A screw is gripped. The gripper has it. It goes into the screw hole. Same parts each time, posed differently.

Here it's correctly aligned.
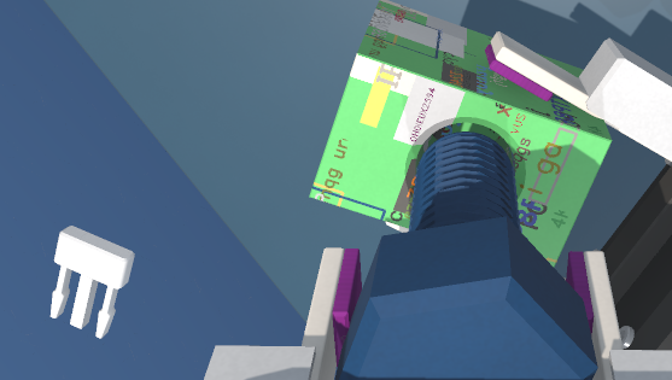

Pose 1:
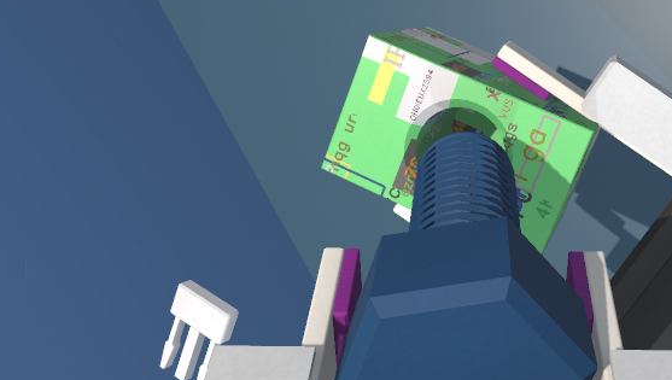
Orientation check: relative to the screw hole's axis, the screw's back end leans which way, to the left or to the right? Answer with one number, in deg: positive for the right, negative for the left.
13
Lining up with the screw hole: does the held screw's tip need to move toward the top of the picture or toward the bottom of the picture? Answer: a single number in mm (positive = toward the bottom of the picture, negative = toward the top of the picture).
-1.3
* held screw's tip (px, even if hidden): (465, 174)
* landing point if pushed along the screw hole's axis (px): (480, 161)
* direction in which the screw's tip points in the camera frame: [-0.01, -0.35, 0.94]

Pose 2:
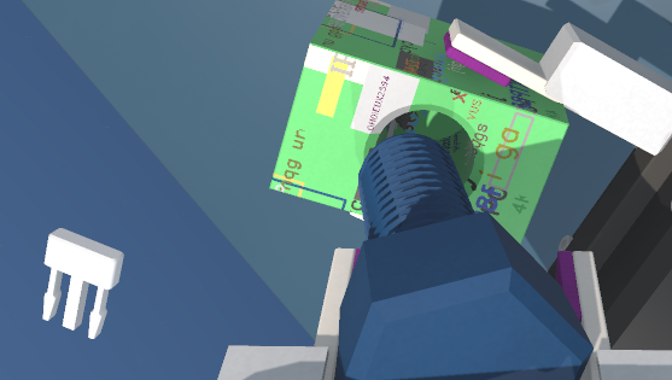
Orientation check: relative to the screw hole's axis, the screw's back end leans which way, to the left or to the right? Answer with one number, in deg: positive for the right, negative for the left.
10
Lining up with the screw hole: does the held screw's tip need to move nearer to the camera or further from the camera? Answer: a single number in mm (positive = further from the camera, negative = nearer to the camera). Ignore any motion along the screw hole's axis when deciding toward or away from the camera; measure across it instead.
-2.9
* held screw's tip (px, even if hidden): (407, 176)
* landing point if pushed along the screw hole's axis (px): (407, 171)
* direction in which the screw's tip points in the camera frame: [-0.19, -0.34, 0.92]

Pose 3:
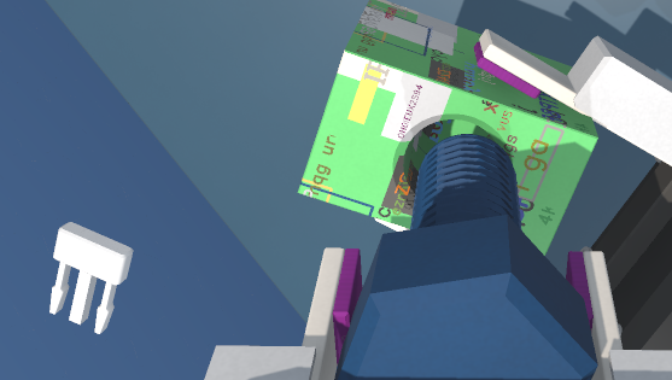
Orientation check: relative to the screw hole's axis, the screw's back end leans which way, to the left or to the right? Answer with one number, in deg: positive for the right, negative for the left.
0
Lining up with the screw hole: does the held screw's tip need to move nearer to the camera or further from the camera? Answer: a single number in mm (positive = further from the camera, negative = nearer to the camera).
-0.6
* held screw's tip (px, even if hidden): (467, 176)
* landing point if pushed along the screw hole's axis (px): (467, 172)
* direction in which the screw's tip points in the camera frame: [0.00, -0.34, 0.94]

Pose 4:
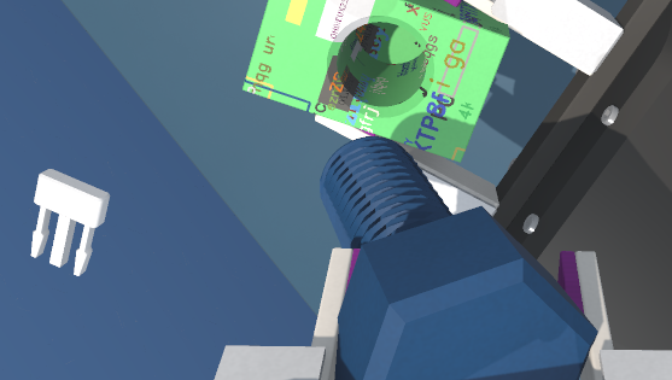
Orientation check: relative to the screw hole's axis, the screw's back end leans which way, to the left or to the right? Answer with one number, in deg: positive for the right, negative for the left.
18
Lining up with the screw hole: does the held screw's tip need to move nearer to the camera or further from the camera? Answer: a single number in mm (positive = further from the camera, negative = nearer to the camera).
-12.8
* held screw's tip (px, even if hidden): (367, 179)
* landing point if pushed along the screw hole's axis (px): (382, 122)
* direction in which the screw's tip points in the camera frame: [-0.34, -0.32, 0.88]

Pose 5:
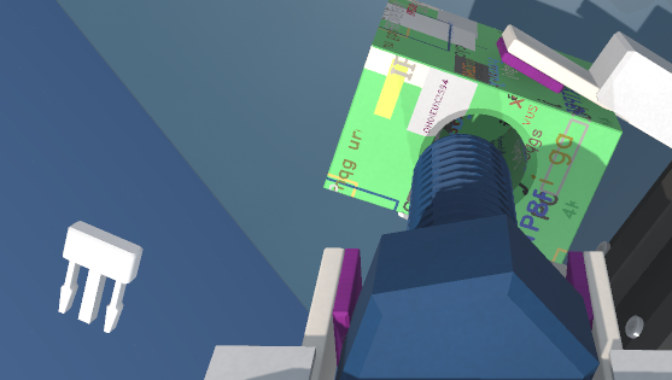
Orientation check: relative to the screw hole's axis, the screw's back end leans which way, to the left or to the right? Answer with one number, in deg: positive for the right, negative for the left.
1
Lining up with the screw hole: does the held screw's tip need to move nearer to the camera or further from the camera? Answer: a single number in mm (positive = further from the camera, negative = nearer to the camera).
-1.4
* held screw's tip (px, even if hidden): (461, 176)
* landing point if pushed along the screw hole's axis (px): (461, 170)
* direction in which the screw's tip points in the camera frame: [-0.02, -0.34, 0.94]

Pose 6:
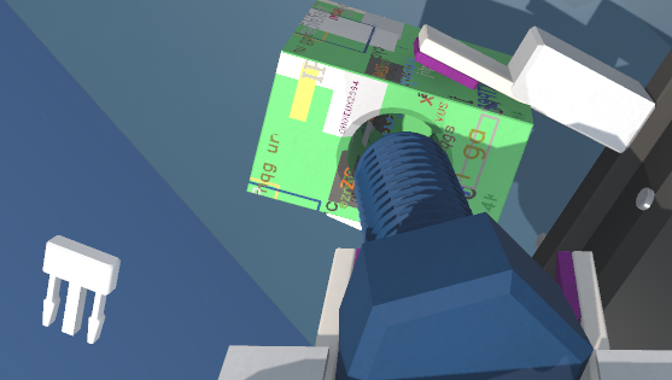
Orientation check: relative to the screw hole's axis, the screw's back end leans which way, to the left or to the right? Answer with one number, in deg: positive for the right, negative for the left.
11
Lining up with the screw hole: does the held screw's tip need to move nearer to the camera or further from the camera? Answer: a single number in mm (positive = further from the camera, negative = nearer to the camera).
1.4
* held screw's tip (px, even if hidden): (402, 174)
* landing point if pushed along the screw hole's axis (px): (405, 157)
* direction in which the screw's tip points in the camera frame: [-0.21, -0.35, 0.91]

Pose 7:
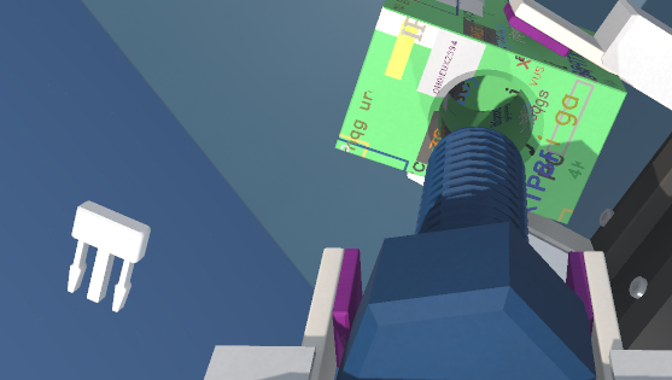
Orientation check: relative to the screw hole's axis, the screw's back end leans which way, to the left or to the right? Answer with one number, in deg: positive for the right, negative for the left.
-2
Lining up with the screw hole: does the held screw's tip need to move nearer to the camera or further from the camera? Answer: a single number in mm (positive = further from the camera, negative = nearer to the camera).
-5.4
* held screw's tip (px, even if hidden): (476, 168)
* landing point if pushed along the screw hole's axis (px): (476, 148)
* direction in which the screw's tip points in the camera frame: [0.03, -0.38, 0.92]
